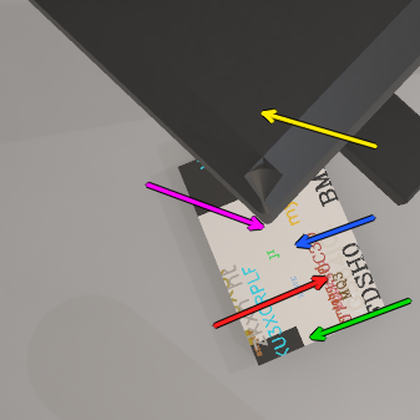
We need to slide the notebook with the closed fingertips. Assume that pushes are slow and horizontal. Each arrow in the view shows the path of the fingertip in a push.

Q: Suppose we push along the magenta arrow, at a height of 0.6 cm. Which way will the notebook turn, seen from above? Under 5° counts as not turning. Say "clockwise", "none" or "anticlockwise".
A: clockwise
